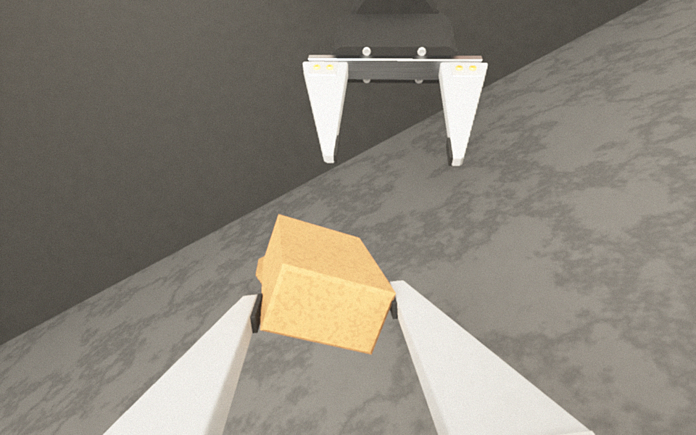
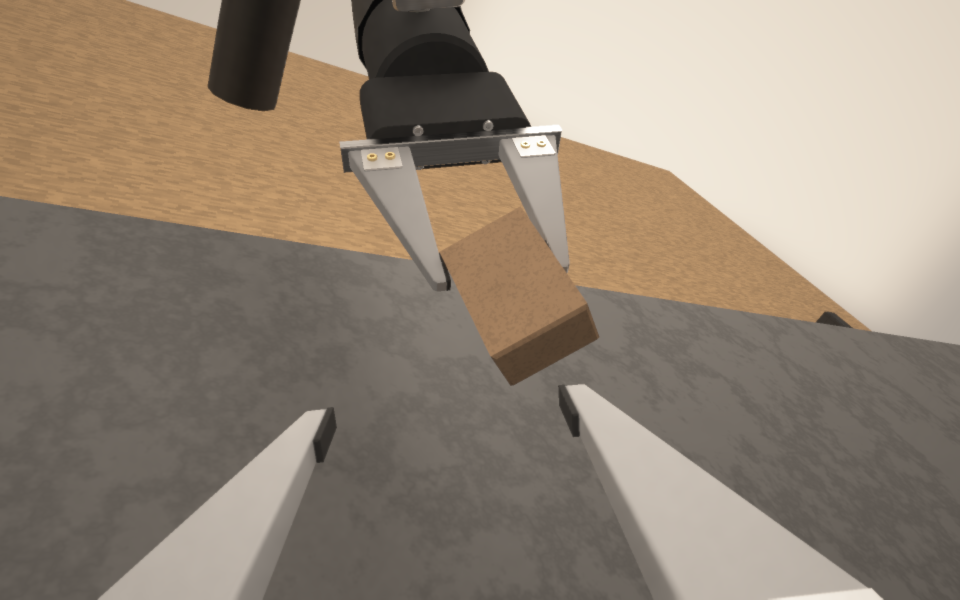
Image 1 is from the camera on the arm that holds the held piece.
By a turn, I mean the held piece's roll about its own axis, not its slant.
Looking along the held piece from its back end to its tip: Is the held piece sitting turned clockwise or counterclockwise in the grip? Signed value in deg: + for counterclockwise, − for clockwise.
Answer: -24
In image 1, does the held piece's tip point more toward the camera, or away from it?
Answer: away
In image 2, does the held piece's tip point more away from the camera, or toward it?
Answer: toward
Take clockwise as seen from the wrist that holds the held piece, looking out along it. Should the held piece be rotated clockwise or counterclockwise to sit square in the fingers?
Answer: counterclockwise
